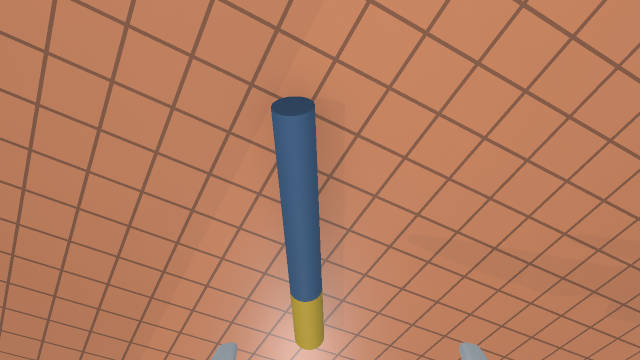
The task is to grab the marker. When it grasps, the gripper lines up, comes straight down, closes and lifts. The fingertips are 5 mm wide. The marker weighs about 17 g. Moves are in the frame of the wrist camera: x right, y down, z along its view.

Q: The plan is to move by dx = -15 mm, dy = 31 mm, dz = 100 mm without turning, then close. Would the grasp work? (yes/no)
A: yes

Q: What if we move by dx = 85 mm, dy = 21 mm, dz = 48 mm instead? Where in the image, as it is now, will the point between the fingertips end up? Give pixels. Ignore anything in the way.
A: [540, 351]

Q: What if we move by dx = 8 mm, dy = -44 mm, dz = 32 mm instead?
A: [362, 201]

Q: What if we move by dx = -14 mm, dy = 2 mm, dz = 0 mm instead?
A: [305, 353]
